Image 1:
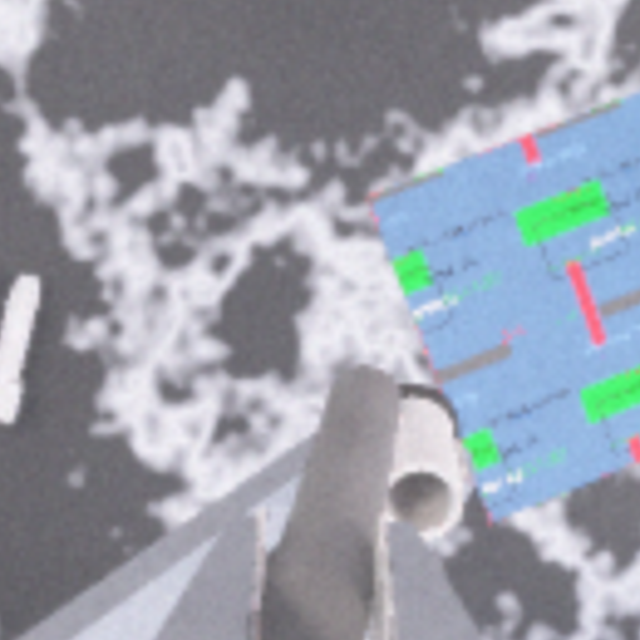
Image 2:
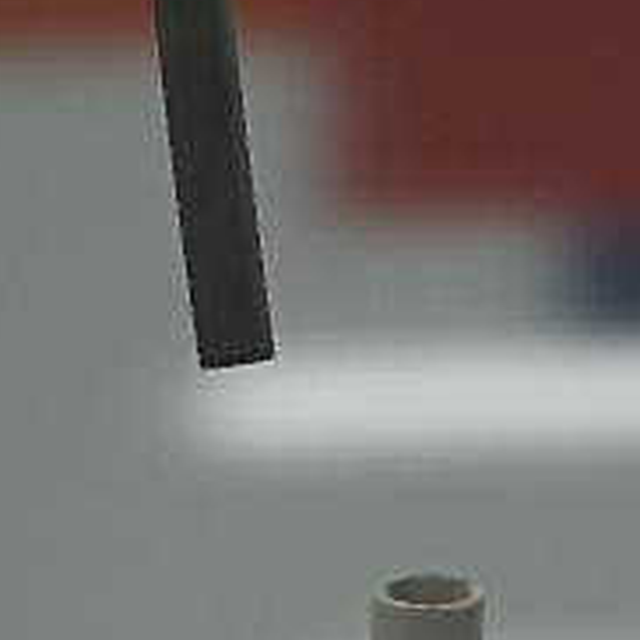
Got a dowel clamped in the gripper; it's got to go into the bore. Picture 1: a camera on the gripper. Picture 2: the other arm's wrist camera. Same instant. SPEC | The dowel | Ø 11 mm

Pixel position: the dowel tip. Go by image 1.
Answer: (365, 400)
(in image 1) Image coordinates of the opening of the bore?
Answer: (419, 502)
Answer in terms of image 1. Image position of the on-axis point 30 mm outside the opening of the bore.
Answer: (427, 588)
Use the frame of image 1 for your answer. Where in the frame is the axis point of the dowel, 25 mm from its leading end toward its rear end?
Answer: (353, 450)
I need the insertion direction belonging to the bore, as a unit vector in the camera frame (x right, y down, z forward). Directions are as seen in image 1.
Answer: [0.03, -0.44, 0.90]
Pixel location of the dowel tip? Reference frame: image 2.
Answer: (237, 363)
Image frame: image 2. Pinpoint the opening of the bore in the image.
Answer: (428, 589)
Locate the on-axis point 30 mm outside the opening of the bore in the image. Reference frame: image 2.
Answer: (436, 366)
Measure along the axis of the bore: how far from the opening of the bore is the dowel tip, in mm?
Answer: 27.8 mm
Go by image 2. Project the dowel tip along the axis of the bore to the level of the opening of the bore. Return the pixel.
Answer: (241, 548)
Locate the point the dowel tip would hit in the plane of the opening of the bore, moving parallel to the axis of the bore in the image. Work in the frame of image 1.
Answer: (363, 336)
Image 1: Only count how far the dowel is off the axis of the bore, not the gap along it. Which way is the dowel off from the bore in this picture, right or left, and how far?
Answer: Left, 7.5 mm
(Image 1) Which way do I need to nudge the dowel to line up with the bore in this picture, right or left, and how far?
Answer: Right, 7.5 mm
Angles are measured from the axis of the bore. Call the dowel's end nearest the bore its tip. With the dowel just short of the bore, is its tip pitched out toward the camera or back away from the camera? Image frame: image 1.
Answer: Back away from the camera
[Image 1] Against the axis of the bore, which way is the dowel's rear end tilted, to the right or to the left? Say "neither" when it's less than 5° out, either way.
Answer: neither
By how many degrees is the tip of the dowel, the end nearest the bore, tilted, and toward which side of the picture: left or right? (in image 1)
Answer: 4° to the right
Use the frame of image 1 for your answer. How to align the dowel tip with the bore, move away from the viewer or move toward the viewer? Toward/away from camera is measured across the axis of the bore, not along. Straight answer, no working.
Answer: away
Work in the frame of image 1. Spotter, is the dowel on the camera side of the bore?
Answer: Yes
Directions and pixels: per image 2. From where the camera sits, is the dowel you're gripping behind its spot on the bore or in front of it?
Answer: Behind
